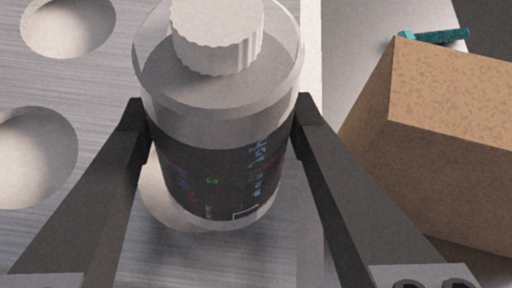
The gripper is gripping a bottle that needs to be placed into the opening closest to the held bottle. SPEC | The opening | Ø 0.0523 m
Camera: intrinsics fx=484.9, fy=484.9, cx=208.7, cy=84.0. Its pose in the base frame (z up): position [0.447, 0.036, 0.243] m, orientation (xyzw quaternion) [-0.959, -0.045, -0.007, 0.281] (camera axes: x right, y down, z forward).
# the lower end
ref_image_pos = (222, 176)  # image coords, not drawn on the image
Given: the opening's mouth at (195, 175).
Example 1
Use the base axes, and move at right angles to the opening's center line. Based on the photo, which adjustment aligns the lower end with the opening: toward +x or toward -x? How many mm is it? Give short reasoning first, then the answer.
Move to the right ≈ -11.8 mm, along [1.00, -0.01, 0.00]
Move further from the camera ≈ 5.5 mm, along [0.01, 1.00, 0.00]
x: -11.8 × 1.0 + 5.5 × 0.01 = -11.7 mm
So: -x, 11.7 mm

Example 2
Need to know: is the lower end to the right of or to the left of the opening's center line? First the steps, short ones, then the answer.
Lower end at (222, 176), opening at (195, 175)
Gap along the axis ≈ 15.9 mm
Pushed straight in, it lands at (219, 189)
Its miss has a component of 25.8 px to the right
Scale that way ≈ 2.19 px/mm
Offset = 25.8 / 2.19 = 11.8 mm
So: right

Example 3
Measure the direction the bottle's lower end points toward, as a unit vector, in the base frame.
[0.08, -0.03, -1.00]

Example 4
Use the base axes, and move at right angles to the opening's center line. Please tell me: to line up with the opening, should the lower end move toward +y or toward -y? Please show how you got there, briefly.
Move to the right ≈ -11.8 mm, along [1.00, -0.01, 0.00]
Move further from the camera ≈ 5.5 mm, along [0.01, 1.00, 0.00]
y: -11.8 × -0.01 + 5.5 × 1.0 = 5.6 mm
So: +y

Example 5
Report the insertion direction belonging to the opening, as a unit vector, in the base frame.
[0.00, 0.00, -1.00]

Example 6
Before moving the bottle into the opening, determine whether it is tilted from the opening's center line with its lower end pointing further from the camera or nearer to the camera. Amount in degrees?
nearer, 2°

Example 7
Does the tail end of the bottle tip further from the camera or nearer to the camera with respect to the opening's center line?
further

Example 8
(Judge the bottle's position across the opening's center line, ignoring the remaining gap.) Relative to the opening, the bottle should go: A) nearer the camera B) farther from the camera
B

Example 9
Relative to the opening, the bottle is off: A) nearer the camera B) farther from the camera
A

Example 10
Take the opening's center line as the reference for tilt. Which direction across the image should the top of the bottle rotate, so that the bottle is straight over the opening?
Right

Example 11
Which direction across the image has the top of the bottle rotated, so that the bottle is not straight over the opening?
Left
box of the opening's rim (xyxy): [138, 125, 251, 232]
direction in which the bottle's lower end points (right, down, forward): [0.04, 0.57, 0.82]
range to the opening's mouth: 22.7 cm
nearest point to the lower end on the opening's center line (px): (195, 161)
